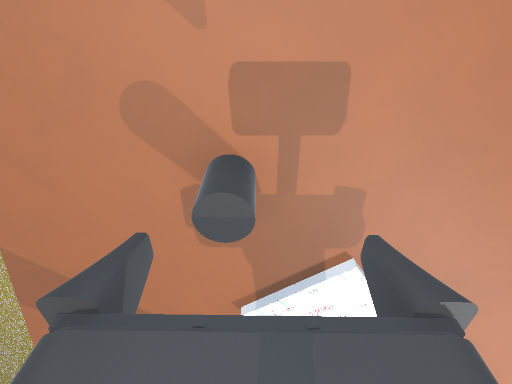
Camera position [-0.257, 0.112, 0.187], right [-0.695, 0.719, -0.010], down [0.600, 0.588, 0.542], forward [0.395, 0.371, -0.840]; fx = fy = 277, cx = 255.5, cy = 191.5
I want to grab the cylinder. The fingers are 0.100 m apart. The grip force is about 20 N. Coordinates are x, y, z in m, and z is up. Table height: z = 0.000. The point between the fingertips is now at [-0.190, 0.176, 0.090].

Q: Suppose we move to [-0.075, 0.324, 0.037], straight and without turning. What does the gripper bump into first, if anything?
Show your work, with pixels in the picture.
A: Path of the gripper's tip: [256, 245] to [283, 345]
Height above the table: 0.090 m to 0.037 m
Nothing is in the way.
Answer: Nothing

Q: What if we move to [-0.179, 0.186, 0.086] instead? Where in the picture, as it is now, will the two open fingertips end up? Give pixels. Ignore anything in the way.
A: [161, 260] and [354, 262]

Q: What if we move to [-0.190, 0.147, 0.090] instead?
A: [95, 211] and [325, 213]

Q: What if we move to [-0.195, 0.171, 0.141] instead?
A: [93, 343] and [419, 348]
